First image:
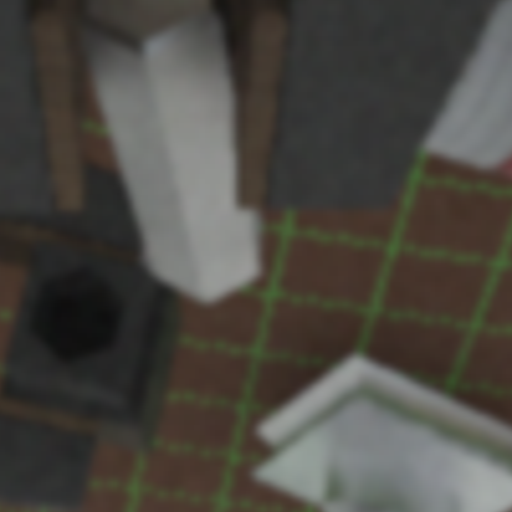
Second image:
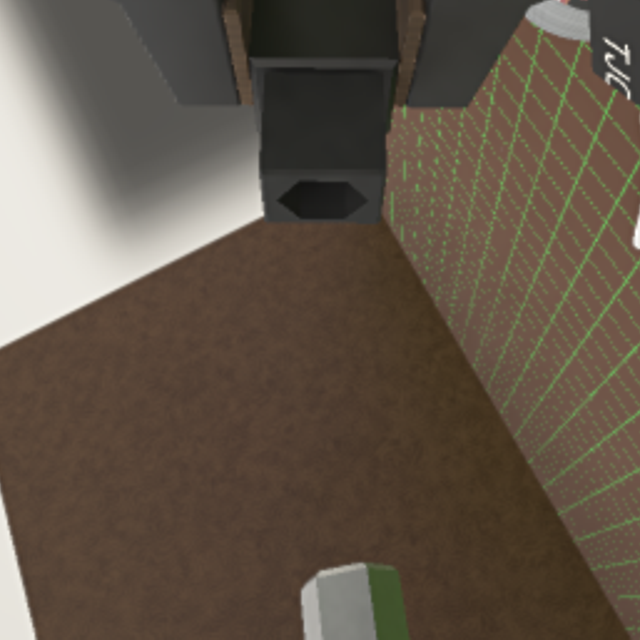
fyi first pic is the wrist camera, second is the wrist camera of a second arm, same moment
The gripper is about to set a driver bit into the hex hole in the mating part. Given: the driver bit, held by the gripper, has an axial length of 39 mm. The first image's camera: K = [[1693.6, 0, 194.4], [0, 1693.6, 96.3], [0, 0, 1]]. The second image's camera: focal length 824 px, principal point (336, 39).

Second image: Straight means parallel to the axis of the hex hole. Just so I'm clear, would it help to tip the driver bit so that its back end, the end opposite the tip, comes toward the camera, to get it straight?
No

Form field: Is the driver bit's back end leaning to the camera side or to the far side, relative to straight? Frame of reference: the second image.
The back end leans 6° to the camera side.

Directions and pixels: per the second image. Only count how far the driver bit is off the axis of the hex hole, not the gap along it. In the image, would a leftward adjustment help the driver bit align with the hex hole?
Yes

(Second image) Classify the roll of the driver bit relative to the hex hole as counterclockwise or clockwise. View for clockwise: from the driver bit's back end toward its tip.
Counterclockwise

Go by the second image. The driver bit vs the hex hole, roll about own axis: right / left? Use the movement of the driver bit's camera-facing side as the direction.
Left

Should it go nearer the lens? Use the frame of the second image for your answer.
Yes
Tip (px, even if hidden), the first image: (208, 249)
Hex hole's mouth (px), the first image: (76, 314)
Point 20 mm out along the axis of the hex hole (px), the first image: (54, 270)
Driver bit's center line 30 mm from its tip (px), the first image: (165, 55)
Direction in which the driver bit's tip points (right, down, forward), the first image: [0.08, 0.43, 0.90]
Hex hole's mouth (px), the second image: (322, 200)
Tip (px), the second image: (348, 574)
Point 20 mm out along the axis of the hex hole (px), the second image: (320, 432)
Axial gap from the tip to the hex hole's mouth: 28 mm
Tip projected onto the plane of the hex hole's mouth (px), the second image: (345, 251)
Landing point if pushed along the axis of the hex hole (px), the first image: (212, 315)

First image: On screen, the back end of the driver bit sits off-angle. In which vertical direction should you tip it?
Down

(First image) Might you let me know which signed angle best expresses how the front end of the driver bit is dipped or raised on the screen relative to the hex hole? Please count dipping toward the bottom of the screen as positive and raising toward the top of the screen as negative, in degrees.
+9°
